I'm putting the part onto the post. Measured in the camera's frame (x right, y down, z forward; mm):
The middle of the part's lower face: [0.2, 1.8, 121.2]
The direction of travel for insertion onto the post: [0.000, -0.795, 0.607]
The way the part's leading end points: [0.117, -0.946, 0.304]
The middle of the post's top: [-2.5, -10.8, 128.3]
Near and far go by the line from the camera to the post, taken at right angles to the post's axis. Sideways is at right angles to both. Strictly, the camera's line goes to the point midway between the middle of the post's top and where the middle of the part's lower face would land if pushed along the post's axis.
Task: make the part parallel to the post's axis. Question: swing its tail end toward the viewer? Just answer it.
Yes
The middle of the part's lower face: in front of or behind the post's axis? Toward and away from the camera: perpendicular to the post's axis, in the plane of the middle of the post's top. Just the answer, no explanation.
Behind
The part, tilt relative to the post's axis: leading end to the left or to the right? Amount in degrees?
6° right
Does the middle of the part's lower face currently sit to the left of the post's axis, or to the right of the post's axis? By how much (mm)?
2.8 mm right
